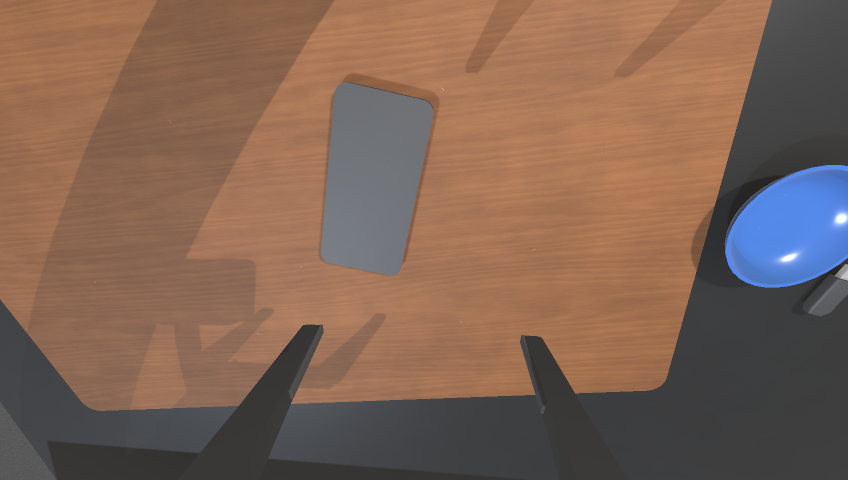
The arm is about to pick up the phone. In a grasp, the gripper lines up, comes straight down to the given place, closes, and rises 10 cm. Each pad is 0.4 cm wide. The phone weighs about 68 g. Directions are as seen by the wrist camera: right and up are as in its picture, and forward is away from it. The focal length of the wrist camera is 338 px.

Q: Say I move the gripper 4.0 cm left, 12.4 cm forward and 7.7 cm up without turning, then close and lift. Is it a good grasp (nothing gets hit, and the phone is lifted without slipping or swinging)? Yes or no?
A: Yes

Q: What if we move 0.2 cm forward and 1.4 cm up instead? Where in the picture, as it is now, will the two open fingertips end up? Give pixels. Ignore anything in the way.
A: [324, 294] and [519, 303]

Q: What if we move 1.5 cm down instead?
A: [323, 364] and [520, 375]
